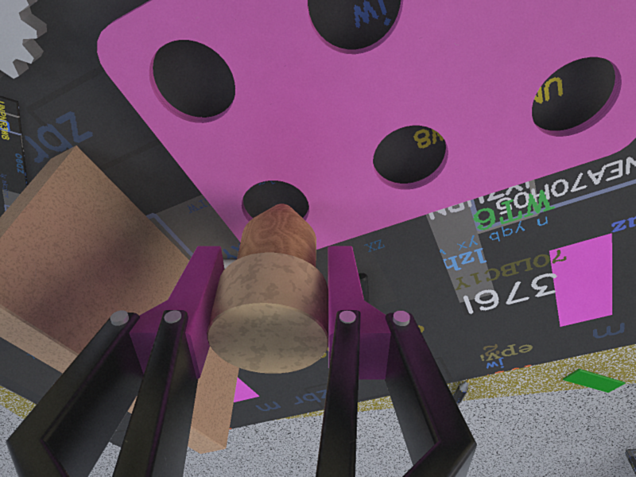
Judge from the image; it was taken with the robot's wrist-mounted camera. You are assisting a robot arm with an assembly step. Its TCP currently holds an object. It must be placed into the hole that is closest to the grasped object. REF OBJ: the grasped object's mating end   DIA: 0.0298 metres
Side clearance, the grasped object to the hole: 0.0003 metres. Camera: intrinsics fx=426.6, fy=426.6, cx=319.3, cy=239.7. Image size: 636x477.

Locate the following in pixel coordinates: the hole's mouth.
[275, 208]
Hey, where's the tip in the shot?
[282, 212]
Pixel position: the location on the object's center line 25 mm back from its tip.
[278, 253]
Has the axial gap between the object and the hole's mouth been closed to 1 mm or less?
No
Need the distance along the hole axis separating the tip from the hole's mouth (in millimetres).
6.9 mm
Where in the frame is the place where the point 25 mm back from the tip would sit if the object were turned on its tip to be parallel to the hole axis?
[278, 253]
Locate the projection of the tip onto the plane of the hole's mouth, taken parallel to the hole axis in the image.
[283, 202]
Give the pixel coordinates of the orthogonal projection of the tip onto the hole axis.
[274, 218]
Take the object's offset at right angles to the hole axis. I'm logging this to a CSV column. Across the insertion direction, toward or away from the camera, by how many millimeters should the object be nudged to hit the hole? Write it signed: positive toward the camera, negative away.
-3.9
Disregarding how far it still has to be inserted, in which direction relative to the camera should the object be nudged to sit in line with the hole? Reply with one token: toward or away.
away
